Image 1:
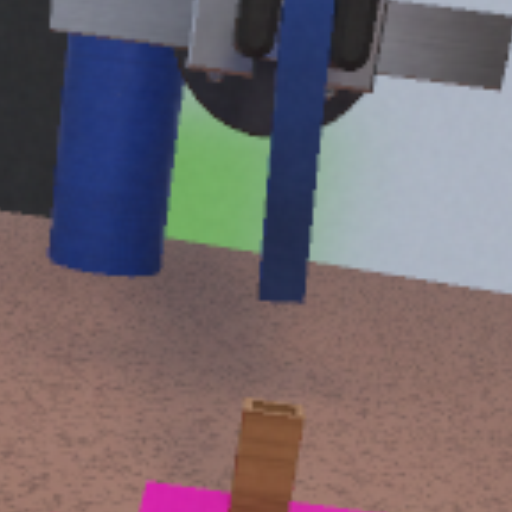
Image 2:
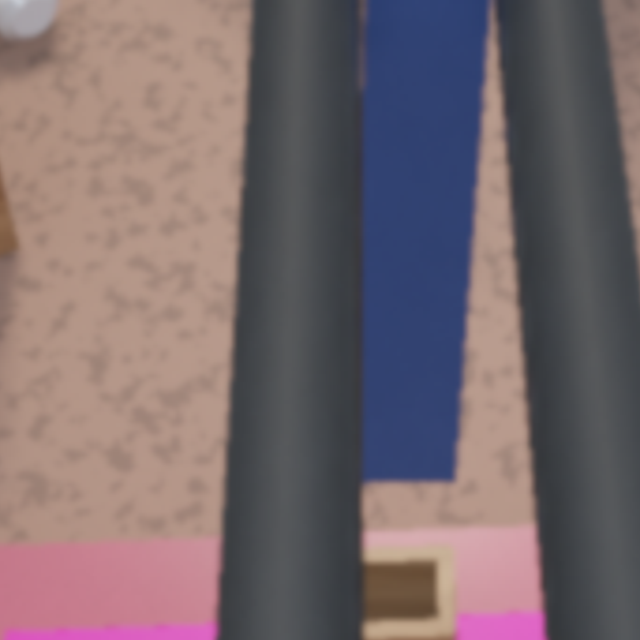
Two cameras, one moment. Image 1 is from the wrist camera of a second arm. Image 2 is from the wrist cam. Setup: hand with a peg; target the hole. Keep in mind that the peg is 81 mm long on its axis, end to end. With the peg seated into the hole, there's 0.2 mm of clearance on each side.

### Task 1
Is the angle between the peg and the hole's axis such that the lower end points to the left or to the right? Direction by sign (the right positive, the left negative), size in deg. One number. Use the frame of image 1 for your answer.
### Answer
+3.7
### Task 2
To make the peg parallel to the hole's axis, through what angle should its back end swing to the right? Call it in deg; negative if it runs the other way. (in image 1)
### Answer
+3.7
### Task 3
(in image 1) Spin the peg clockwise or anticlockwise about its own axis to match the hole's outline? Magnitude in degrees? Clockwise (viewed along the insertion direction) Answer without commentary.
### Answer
1.5° clockwise
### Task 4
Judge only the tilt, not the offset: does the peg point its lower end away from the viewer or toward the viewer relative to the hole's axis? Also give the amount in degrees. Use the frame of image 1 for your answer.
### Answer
4.6° away
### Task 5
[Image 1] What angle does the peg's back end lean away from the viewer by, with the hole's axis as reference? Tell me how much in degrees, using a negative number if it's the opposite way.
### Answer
-4.6
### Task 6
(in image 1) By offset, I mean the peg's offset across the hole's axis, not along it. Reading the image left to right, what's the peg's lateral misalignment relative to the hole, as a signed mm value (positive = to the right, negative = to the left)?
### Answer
-2.5 mm
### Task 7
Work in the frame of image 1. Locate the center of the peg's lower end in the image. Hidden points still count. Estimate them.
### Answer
(280, 298)
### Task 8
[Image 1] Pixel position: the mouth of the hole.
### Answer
(274, 407)
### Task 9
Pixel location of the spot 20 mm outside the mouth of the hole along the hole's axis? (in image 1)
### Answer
(288, 323)
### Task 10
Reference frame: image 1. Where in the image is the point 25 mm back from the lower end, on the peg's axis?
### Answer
(291, 184)
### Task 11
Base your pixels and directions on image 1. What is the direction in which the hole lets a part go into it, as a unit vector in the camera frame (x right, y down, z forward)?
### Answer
[-0.12, 0.92, 0.37]
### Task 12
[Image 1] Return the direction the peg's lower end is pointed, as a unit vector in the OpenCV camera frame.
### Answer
[-0.05, 0.90, 0.44]
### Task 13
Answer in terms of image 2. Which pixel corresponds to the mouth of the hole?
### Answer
(390, 591)
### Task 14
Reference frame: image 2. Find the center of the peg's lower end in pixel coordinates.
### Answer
(404, 455)
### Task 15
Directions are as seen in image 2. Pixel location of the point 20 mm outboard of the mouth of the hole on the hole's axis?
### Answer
(381, 486)
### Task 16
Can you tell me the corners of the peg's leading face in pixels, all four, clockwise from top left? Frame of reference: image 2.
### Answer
(354, 428), (453, 427), (456, 482), (354, 483)
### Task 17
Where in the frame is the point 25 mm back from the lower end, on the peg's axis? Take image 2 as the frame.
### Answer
(413, 281)
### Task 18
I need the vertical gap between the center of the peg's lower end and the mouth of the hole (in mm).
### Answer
25.3
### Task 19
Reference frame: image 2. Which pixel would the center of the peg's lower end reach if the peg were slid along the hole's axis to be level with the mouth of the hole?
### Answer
(413, 590)
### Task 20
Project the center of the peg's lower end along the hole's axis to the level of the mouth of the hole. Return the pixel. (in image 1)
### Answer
(263, 406)
